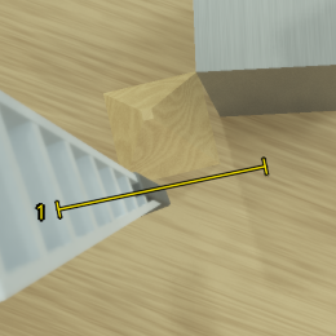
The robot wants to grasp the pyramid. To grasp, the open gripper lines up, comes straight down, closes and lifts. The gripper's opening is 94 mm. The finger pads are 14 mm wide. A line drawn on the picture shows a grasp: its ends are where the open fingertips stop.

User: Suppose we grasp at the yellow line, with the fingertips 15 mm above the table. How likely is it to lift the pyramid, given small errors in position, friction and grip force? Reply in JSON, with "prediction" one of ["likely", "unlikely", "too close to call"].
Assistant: {"prediction": "unlikely"}
